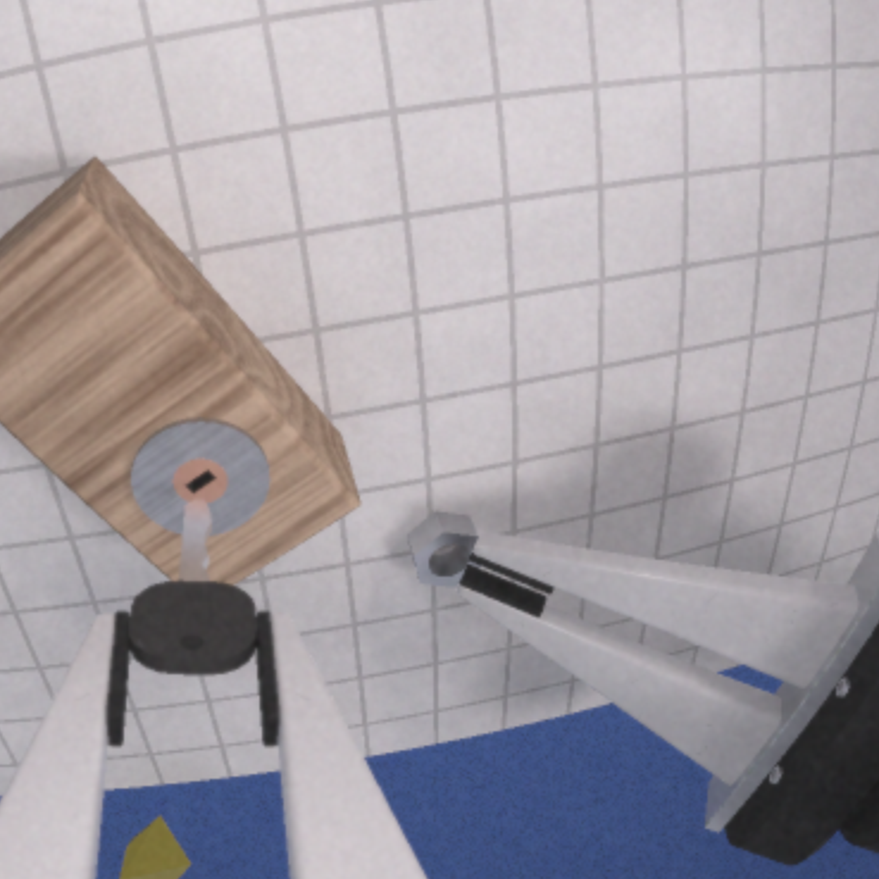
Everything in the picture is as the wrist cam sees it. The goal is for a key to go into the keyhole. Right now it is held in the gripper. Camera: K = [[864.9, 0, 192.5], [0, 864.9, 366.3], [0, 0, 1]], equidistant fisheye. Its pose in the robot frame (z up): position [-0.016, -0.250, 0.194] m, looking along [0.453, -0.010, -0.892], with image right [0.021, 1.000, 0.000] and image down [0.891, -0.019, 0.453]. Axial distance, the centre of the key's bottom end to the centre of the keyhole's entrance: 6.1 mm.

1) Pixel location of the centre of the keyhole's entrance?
(200, 481)
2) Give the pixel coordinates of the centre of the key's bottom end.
(199, 503)
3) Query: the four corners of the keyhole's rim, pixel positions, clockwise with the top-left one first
(184, 485), (207, 469), (216, 478), (193, 493)
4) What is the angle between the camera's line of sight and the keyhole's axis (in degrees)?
35 deg
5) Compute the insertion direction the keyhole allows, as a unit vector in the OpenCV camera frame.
[0.00, -0.45, 0.89]
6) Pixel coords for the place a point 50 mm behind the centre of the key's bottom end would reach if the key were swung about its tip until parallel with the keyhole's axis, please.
(201, 672)
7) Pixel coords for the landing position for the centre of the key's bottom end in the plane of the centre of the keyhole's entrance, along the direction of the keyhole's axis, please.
(199, 487)
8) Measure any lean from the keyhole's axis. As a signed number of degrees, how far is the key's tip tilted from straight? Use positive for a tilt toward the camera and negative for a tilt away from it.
-5°
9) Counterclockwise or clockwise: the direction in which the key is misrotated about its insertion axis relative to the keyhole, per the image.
clockwise
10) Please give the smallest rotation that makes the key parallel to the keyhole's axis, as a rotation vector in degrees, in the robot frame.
[-2, 5, 0]
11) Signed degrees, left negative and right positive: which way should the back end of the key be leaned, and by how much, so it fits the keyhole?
+2°
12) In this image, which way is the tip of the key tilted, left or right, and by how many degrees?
Right, 2 degrees
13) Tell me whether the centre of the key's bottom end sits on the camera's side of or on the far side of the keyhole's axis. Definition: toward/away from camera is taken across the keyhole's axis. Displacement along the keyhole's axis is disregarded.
far side
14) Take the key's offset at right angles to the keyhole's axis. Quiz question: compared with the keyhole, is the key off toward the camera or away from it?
Away from it
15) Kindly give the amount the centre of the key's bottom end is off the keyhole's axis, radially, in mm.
2 mm
